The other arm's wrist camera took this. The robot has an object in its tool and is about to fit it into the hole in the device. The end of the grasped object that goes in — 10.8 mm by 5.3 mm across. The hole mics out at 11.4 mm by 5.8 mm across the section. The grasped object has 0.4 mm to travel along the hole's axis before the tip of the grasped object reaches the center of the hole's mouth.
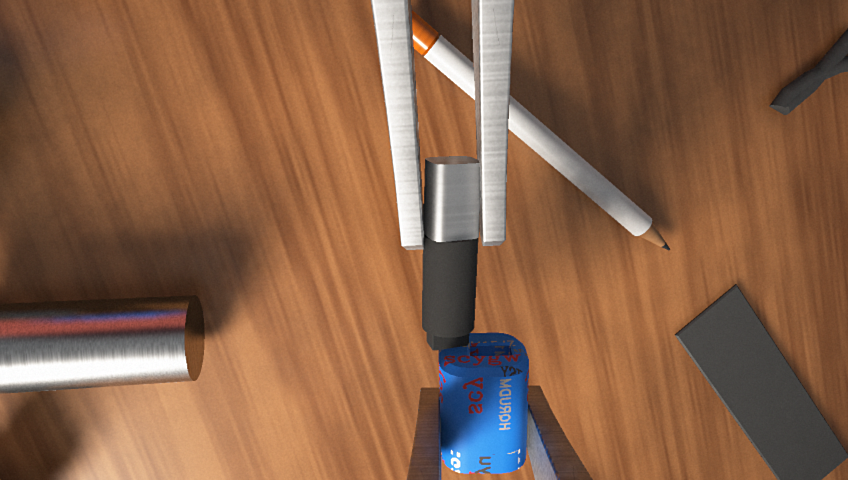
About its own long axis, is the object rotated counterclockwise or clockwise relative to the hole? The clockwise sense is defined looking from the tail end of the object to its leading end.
Counterclockwise
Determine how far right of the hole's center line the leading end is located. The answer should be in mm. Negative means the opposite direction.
-11.7
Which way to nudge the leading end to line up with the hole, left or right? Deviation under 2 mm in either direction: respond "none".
Right
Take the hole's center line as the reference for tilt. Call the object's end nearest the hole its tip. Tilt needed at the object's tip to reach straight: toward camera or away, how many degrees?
Away, 1.7°
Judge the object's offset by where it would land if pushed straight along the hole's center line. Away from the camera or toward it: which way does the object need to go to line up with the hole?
toward
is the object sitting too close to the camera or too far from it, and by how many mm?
too far from the camera, 1.9 mm
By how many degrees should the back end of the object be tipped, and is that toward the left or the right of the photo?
2.6°, toward the left.
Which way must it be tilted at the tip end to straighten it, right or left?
right
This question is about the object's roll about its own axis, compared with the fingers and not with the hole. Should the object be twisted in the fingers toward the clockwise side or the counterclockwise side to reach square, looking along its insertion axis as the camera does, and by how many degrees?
the clockwise side, 19.5 degrees
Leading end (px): (447, 343)
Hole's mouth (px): (490, 349)
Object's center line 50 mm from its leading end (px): (452, 164)
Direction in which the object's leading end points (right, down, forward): [-0.01, 0.95, 0.31]
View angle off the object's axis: 61.7°
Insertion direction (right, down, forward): [0.03, 0.94, 0.33]
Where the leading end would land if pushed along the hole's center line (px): (447, 345)
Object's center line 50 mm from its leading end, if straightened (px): (443, 165)
